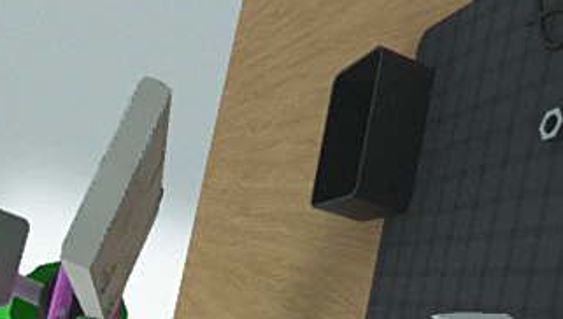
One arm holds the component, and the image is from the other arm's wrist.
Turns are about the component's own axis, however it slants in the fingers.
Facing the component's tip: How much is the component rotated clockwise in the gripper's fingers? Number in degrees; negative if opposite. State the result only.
9.9
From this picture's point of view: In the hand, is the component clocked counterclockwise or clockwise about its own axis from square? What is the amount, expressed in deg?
Clockwise, 9.9°
